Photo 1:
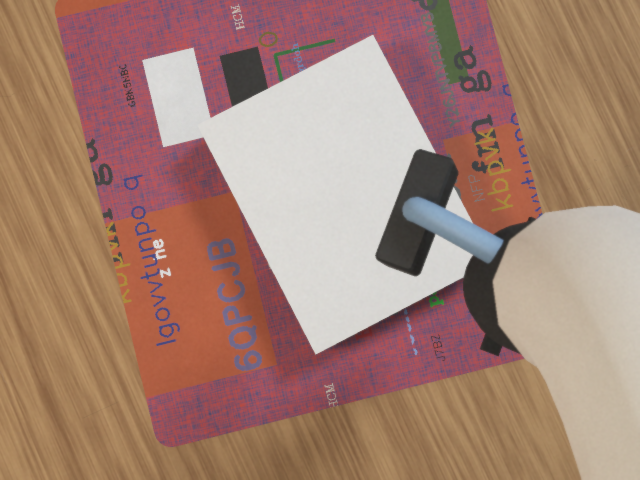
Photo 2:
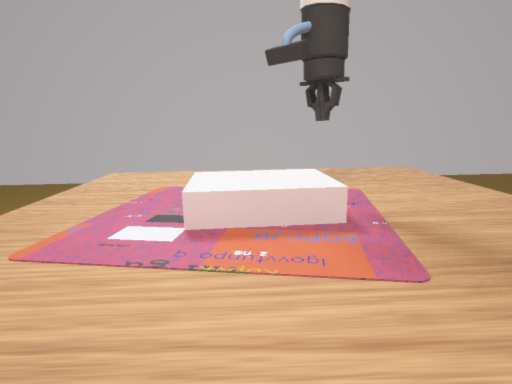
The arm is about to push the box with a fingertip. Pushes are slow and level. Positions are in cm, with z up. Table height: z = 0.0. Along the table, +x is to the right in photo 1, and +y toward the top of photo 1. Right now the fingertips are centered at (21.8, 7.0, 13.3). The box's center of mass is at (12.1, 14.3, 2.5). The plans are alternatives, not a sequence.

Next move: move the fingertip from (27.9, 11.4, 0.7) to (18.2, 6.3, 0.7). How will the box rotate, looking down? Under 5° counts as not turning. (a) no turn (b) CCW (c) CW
c

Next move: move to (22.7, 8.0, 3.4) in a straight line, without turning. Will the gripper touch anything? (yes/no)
yes

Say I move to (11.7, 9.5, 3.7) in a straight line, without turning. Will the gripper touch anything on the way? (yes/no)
yes

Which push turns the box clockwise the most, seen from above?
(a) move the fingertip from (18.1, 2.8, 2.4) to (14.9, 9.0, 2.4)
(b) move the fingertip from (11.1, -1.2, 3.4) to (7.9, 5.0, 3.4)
(b)

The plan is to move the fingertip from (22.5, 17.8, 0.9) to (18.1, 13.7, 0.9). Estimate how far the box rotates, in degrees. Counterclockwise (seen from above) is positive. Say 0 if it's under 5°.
-20

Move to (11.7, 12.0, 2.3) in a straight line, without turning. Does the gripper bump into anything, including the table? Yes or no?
Yes

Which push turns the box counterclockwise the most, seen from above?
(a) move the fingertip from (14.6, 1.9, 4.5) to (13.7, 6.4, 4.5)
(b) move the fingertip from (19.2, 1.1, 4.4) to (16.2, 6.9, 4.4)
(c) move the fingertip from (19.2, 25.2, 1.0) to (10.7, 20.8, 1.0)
(c)
